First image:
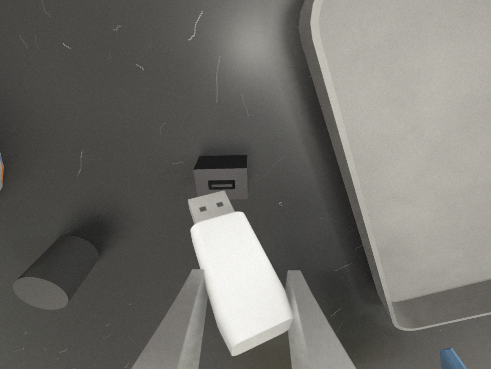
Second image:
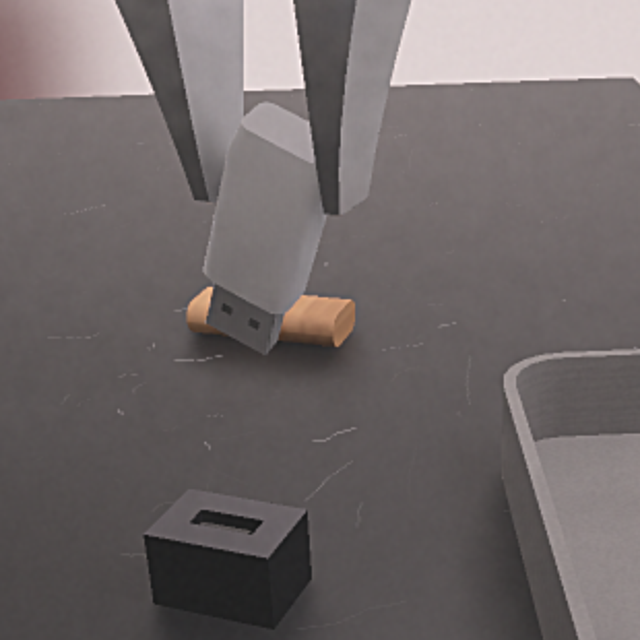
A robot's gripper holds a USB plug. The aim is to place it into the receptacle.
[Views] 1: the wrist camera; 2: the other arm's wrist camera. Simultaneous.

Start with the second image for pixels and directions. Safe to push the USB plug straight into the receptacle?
No. Tilt the USB plug's tail end 13 degrees left and 23 degrees away from the camera, pivoting on its tip. Twist it 2 degrees counterclockwise, as seen from its tail end. Shift the USB plug 6 mm left and 11 mm toward the camera. Then guide it straight in.
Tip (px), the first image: x=206, y=199
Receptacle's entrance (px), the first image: x=221, y=184
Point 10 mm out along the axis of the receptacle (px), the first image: x=219, y=196
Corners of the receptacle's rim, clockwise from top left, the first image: x=207, y=180, x=234, y=179, x=235, y=189, x=208, y=189
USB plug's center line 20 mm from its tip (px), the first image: x=227, y=249
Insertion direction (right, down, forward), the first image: [0.01, -0.51, 0.86]
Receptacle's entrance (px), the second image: x=226, y=521
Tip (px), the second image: x=241, y=332
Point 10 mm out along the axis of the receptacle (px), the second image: x=221, y=472
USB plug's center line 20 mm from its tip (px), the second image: x=262, y=246
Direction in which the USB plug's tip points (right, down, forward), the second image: [-0.27, 0.63, 0.73]
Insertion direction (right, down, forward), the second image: [0.02, 0.88, 0.48]
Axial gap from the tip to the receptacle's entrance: 31 mm
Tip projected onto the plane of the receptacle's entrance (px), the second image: x=255, y=487
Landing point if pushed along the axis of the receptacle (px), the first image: x=217, y=159
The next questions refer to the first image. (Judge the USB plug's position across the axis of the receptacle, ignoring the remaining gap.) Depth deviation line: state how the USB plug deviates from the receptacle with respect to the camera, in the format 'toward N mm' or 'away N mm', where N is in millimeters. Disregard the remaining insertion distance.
toward 12 mm
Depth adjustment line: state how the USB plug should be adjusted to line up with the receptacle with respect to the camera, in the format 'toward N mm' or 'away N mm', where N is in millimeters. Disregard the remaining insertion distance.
away 12 mm
